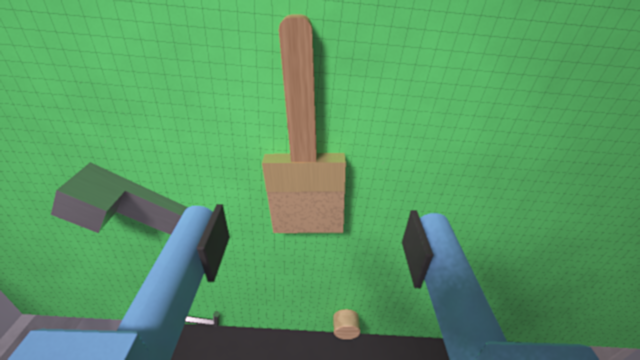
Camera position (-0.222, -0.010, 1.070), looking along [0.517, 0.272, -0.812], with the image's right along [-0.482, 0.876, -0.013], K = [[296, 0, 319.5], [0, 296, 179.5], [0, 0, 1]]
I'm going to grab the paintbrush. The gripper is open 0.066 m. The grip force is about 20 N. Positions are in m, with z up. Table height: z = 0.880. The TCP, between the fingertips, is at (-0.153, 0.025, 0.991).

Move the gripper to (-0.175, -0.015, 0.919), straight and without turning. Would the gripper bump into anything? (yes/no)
no

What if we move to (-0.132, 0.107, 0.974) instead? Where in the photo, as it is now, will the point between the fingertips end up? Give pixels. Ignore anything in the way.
(434, 281)

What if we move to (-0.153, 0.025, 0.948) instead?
(318, 161)

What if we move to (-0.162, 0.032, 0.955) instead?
(341, 161)

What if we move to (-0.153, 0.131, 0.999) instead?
(525, 322)
